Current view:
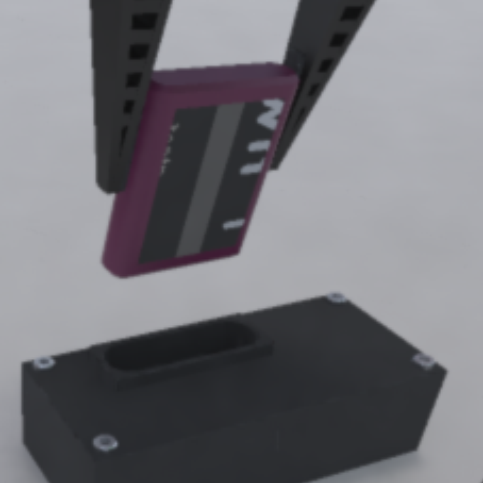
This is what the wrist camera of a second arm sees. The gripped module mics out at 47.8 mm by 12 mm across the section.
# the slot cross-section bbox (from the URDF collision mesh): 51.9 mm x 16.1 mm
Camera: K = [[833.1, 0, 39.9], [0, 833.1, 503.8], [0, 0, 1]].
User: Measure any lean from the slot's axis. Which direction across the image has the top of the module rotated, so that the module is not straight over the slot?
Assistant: Right

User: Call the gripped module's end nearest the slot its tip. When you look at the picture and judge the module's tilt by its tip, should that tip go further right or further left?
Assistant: The tip should go further right.
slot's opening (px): (181, 343)
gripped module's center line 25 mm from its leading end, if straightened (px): (181, 174)

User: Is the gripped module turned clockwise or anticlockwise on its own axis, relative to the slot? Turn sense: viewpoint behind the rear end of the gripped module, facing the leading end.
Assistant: anticlockwise

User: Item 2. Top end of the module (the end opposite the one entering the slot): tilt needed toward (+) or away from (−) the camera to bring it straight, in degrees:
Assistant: -3°

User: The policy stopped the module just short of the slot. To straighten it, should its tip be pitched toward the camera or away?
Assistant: Its tip should be pitched toward the camera.

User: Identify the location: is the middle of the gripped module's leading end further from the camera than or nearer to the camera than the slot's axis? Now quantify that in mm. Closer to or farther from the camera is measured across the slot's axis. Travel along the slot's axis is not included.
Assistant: further, 1.4 mm

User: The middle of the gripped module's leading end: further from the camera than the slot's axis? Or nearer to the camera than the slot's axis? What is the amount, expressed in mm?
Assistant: further, 1.4 mm
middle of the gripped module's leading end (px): (171, 259)
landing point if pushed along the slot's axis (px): (162, 339)
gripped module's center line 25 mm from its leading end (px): (194, 178)
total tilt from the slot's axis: 9 degrees
